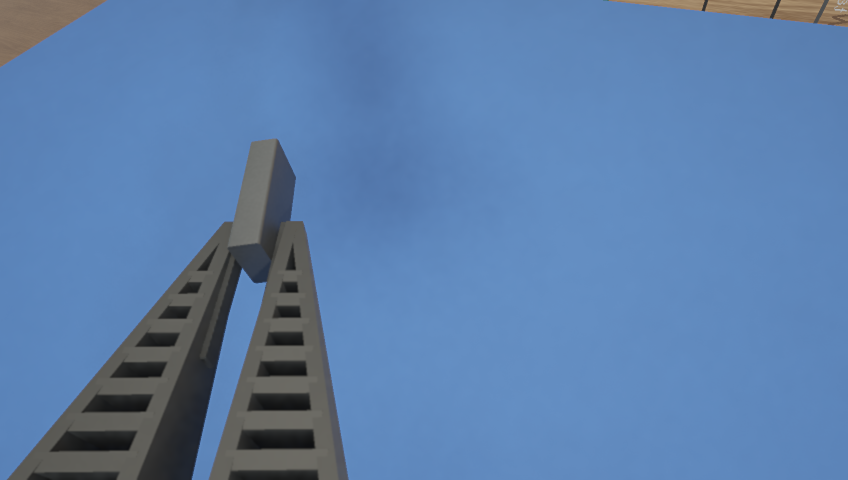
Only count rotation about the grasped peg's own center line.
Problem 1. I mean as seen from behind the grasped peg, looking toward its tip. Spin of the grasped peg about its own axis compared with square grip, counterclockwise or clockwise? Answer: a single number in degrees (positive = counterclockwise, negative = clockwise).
7
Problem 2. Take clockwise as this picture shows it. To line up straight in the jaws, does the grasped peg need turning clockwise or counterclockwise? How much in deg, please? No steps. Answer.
clockwise, 7 deg
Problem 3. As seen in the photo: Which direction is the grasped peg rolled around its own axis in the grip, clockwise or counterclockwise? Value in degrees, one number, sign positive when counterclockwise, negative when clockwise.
7
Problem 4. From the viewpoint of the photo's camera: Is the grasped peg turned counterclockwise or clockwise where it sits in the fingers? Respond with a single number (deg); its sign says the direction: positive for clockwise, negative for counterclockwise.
-7
